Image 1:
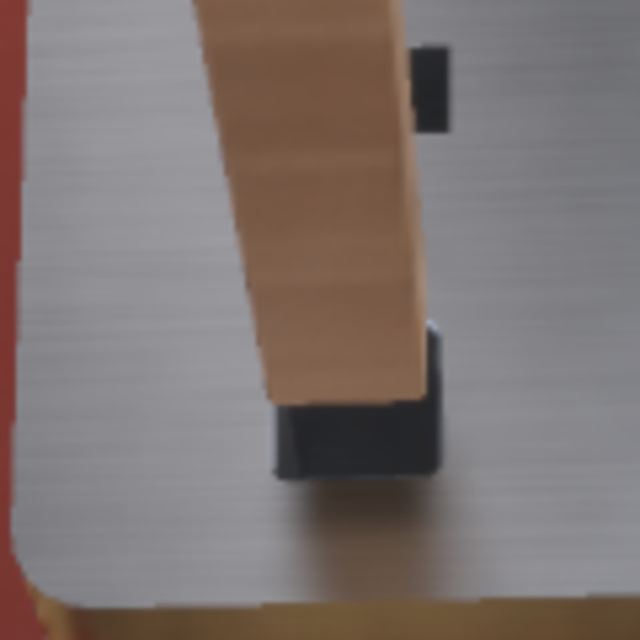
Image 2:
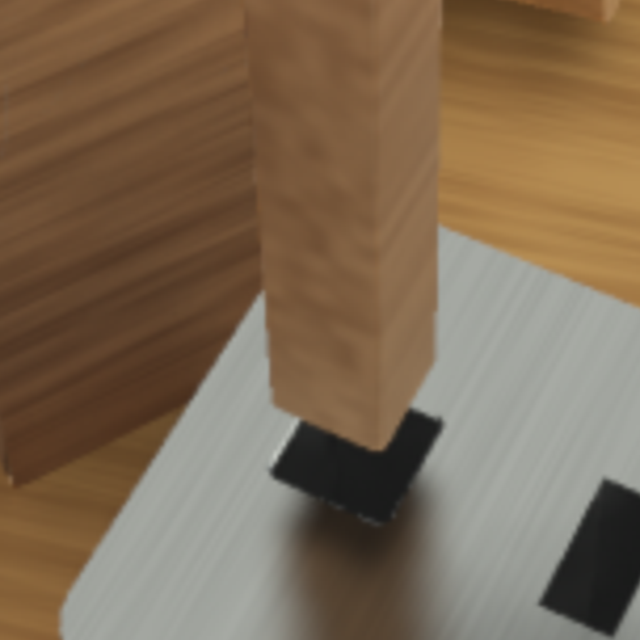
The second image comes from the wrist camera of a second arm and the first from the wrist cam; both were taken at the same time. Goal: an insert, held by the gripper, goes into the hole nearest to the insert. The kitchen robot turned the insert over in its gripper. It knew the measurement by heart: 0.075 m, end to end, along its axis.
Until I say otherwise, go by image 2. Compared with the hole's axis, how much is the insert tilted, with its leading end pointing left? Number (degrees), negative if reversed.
0.0

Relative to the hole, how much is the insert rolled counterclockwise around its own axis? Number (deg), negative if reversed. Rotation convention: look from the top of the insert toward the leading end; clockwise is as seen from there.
0.0

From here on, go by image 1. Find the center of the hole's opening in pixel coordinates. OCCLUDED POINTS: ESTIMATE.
(356, 399)

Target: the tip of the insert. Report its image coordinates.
(346, 333)

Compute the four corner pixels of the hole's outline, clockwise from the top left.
(274, 328), (438, 322), (439, 472), (273, 477)

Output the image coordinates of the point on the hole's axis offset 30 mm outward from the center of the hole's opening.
(312, 85)

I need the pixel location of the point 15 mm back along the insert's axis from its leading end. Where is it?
(325, 177)

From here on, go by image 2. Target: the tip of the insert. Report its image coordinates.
(354, 382)

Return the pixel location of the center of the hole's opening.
(356, 446)

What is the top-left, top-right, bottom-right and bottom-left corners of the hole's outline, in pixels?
(329, 370), (444, 419), (384, 524), (267, 472)

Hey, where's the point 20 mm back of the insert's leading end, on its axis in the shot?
(349, 183)

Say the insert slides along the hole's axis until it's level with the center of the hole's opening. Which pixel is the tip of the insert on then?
(356, 446)

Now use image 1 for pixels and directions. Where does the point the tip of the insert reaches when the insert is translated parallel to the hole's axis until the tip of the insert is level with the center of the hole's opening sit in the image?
(356, 399)
